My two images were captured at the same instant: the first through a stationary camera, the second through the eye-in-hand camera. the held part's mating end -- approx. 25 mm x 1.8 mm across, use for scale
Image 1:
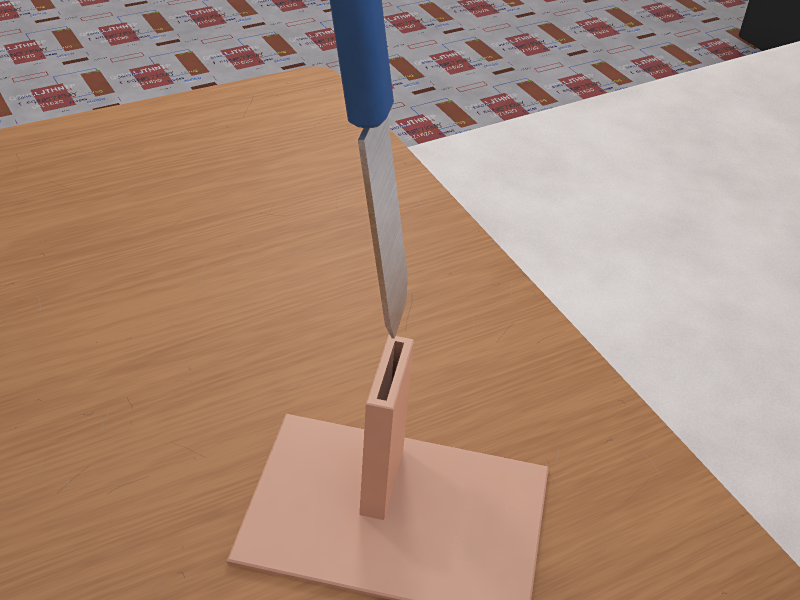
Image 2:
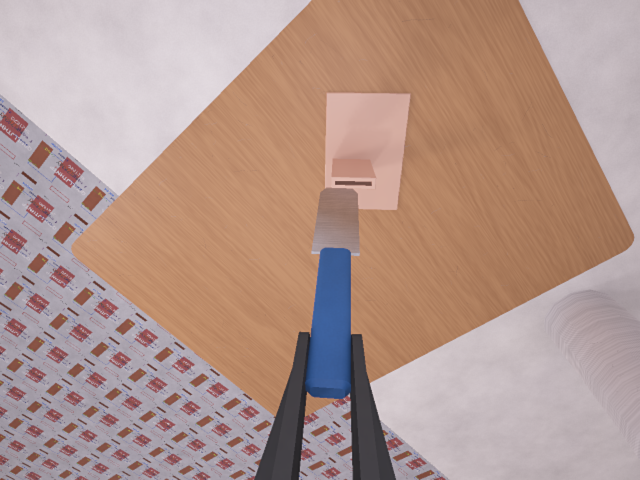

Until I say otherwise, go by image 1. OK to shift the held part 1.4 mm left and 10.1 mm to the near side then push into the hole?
No. Tilt the held part's back end 10° right and 3° to the near side, pivoting on its tip. Then make that move, and guide it straight in.
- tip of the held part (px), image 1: [399, 320]
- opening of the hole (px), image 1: [390, 369]
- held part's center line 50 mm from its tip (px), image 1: [380, 183]
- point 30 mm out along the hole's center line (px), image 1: [396, 298]
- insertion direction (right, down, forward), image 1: [-0.06, 0.75, 0.66]
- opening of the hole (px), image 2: [353, 183]
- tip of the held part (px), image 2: [339, 188]
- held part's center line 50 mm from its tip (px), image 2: [336, 230]
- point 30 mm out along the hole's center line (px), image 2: [355, 197]
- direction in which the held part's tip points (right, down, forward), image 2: [0.07, -0.59, 0.80]
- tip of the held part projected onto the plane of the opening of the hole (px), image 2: [339, 183]
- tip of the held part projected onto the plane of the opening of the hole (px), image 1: [397, 347]
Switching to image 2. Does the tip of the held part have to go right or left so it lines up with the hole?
right
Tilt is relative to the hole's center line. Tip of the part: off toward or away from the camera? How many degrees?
Toward, 10°
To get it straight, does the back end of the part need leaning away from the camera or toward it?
Toward the camera
